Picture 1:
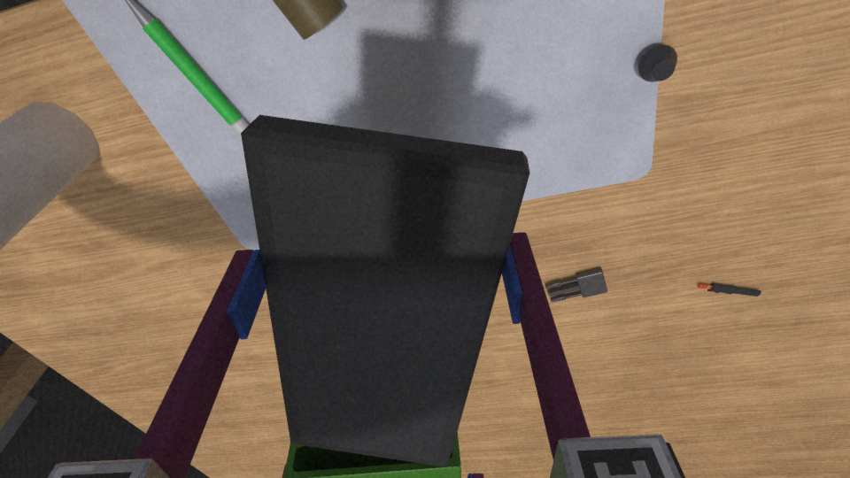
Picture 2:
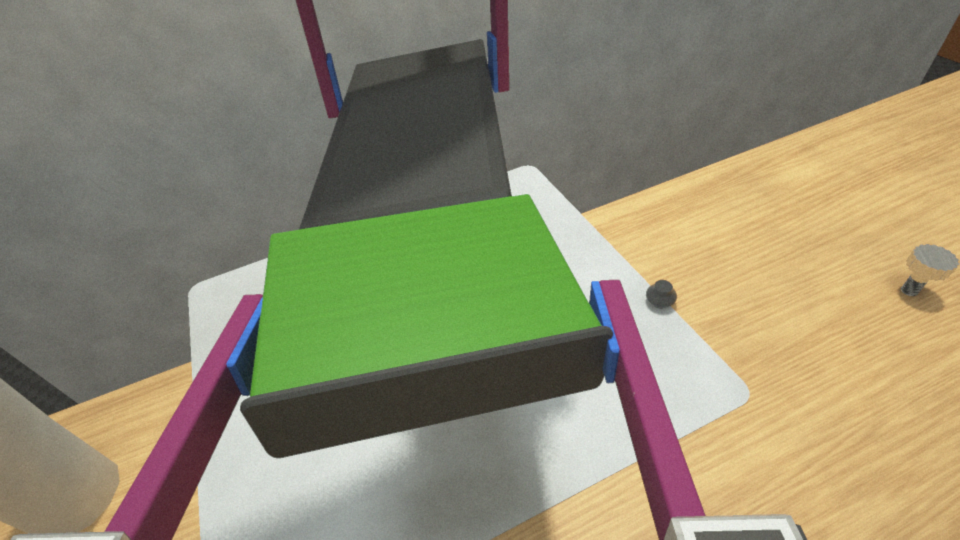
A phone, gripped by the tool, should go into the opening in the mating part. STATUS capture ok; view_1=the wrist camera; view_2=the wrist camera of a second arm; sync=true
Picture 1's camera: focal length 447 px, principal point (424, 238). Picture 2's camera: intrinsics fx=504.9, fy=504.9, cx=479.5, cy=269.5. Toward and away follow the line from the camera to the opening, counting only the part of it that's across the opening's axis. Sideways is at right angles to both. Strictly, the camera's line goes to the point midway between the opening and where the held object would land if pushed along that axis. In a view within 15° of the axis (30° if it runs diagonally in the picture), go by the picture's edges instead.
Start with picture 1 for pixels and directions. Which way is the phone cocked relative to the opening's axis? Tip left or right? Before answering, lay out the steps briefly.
Tip at (370, 444)
50 mm back along its center line: (374, 373)
If it were straight, that would be at (350, 374)
The difference has a component of 23.7 px right
At about 2.92 px/mm, that's 23.7 / 2.92 = 8.1 mm
Its rear end leans asin(8.1 / 50) = 9° that way, so its tip points left
So: left

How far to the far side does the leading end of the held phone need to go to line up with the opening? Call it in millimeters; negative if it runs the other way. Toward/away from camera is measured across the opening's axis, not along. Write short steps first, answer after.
Picture 1: tip at (370, 444), opening at (372, 451)
Picture 2: tip at (406, 226), opening at (408, 238)
Let g be the gap along the axis, d the offset away from picture 1's camera, and s the offset to the right in picture 1
s ≈ 0.0 mm
In picture 1 it looks 2.7 mm out along the axis: 0.47 g + 0.88 d = 2.7
In picture 2 it looks 3.6 mm out along the axis: 0.61 g - 0.74 d - 0.27 s = 3.6
Solving: g = 5.8 mm, d = -0.1 mm
So: 0.1

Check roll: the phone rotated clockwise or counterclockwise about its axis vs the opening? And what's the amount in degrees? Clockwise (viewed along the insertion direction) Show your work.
Across its tip, its midline runs from (297, 433) to (445, 455)
Matched to the opening, that would run from (294, 444) to (445, 445)
So it's rolled about 8° clockwise
So: 8° clockwise

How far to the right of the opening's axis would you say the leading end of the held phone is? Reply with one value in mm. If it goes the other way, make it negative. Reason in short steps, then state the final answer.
Tip at (370, 444), opening at (372, 451)
Gap along the axis ≈ 5.8 mm
Pushed straight in, it lands at (372, 451)
Its miss has a component of 0.0 px right
Scale that way ≈ 2.41 px/mm
Offset = 0.0 / 2.41 = 0.0 mm
So: 0.0

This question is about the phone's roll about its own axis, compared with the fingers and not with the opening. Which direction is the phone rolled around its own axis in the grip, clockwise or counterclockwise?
clockwise

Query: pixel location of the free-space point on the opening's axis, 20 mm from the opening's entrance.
(365, 427)

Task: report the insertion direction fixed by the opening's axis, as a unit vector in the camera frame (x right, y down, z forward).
[0.07, 0.78, 0.62]

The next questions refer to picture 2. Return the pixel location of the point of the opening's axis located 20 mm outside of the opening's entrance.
(401, 200)

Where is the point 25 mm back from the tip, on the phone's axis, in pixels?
(410, 182)

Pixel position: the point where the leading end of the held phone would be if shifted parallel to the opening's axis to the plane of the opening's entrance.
(408, 238)
